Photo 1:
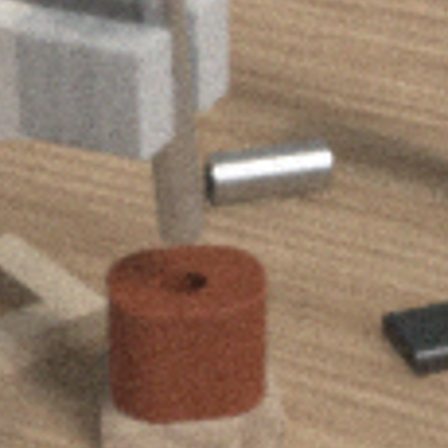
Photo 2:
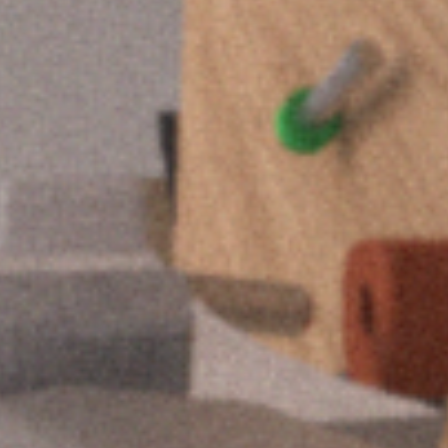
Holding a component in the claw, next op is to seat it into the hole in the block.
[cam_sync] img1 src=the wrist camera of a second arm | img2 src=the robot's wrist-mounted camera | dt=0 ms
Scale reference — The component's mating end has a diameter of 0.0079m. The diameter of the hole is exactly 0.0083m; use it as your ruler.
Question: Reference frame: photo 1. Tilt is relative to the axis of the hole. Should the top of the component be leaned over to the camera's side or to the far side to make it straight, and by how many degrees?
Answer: To the far side, 8.5 degrees.

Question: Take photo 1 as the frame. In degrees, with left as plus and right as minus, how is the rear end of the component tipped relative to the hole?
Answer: +3.8°
